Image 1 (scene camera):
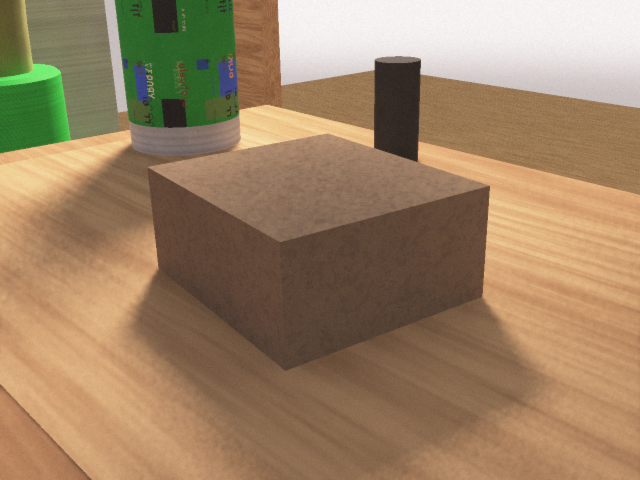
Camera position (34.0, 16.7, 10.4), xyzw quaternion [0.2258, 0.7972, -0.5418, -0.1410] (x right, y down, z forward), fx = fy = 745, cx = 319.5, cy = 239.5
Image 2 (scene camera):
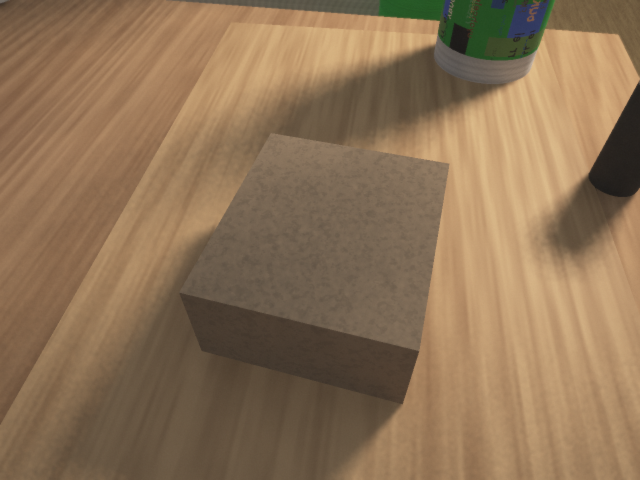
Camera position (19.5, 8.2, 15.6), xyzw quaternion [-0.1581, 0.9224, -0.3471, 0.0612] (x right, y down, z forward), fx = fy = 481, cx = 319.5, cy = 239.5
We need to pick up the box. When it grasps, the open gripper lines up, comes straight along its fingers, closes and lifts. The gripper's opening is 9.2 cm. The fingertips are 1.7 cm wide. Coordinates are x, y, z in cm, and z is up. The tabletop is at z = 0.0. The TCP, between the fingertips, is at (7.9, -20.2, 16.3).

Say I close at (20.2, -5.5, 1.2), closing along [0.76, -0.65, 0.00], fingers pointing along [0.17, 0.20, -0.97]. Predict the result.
It slips out as the fingers close.
